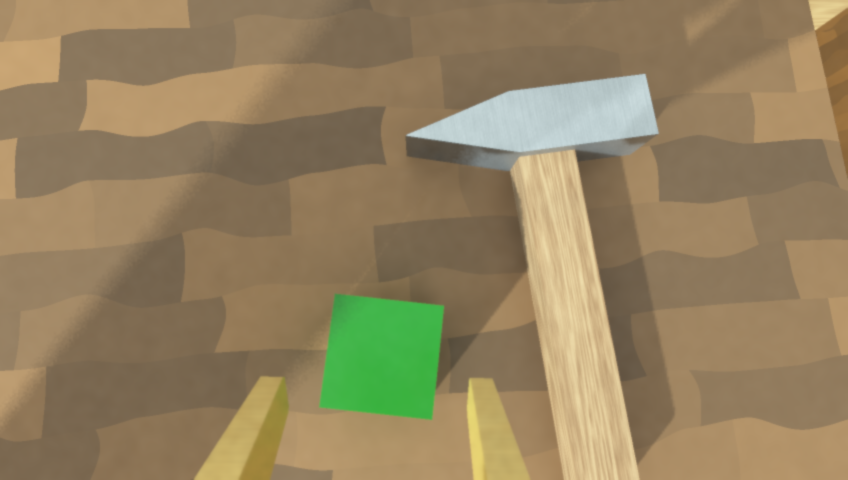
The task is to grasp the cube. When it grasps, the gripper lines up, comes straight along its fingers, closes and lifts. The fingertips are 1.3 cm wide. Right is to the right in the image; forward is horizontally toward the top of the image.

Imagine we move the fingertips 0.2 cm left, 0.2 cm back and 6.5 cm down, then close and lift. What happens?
It's held firmly, and lifts cleanly.

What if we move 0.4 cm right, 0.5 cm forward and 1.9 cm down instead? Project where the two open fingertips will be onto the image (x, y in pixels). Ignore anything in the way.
(314, 364) and (472, 365)
